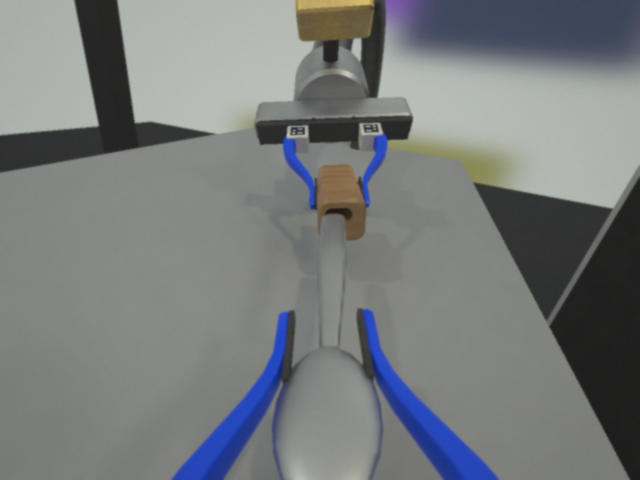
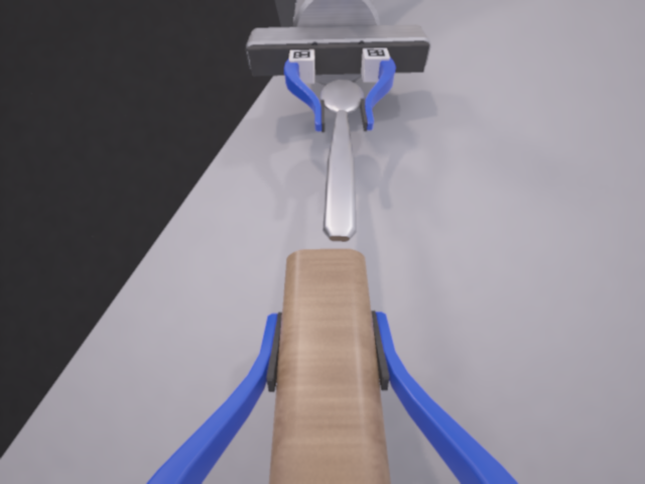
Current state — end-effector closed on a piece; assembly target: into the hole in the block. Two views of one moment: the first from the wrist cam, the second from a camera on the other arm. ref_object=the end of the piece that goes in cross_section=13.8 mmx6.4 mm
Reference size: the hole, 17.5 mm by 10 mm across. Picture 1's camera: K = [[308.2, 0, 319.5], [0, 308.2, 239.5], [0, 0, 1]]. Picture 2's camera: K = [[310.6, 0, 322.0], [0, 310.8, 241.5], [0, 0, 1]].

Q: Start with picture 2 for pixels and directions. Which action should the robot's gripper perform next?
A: Tilt the piece's rear end 3° left, pivoting on its leading end. Shift the piece 4 mm left and 3 mm to the far side. Then slide it straight in.

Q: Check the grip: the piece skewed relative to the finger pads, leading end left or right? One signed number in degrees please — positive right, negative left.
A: -3
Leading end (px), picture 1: (333, 217)
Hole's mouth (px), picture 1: (338, 215)
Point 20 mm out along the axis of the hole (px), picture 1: (340, 230)
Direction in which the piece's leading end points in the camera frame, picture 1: [0.05, -0.50, 0.87]
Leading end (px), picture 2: (339, 238)
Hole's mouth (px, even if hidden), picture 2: (330, 261)
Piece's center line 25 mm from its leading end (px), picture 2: (340, 195)
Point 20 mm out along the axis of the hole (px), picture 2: (329, 223)
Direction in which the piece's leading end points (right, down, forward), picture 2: [-0.05, 0.78, -0.62]
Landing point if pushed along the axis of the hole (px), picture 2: (340, 256)
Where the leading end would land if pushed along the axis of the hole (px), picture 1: (332, 210)

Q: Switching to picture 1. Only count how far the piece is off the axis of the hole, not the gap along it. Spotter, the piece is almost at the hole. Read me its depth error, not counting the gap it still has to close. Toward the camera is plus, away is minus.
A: +4 mm

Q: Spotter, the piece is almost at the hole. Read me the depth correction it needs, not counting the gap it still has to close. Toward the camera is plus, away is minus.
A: -4 mm
